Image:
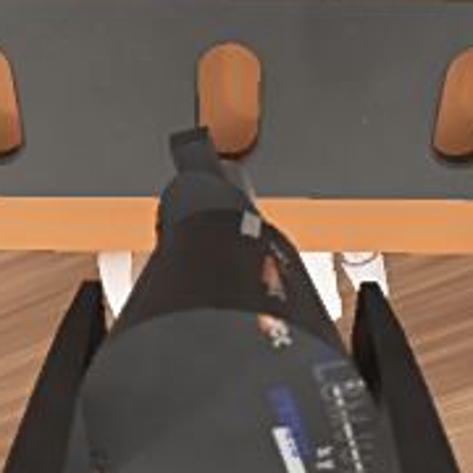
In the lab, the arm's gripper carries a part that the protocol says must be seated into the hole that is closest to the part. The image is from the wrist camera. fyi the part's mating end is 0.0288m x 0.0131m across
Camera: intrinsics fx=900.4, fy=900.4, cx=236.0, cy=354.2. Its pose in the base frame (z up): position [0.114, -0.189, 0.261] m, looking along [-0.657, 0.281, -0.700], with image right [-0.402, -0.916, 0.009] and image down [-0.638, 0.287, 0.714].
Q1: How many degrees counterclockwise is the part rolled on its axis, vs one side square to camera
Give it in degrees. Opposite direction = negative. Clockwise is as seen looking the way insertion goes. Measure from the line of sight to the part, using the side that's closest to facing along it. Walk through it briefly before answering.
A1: Across its tip, its midline runs from (205, 212) to (254, 201)
Square to the camera, that would run from (204, 206) to (255, 206)
So it's rolled about 15° counterclockwise
Final answer: 15
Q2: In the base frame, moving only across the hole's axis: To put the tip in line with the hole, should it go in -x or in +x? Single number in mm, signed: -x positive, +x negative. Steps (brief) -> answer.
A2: Move right ≈ 0.0 mm, along [-0.40, -0.92, 0.00]
Move away from the camera ≈ -7.4 mm, along [-0.92, 0.40, 0.00]
x: 0.0 × -0.4 + -7.4 × -0.92 = 6.8 mm
Final answer: -6.8
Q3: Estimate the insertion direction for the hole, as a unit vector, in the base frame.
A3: [0.00, 0.00, -1.00]
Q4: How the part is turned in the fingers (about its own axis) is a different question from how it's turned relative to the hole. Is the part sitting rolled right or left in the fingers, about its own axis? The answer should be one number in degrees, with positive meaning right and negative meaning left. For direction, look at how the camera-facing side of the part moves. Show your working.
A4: Across its tip, its midline runs from (205, 212) to (254, 201)
Square in the fingers, that would run from (204, 206) to (254, 207)
So it's rolled about 16° left
Final answer: -16
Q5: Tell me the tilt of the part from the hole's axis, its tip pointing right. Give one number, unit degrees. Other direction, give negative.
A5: 0
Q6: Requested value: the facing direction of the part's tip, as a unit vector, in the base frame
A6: [0.00, 0.00, -1.00]
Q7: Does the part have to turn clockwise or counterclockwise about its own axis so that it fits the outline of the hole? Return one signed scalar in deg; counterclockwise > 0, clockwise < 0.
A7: -16
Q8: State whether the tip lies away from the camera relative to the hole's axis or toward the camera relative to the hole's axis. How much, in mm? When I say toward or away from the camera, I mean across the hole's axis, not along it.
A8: 7.4 mm away
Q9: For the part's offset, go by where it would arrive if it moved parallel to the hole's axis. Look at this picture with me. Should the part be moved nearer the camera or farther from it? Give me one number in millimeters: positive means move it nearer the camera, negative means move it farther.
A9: +7.4 mm
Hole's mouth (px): (229, 108)
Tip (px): (229, 206)
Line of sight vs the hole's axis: 30°
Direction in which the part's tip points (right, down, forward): [-0.01, -0.71, 0.70]
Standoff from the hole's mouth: 26.4 mm
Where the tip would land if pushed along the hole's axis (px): (229, 137)
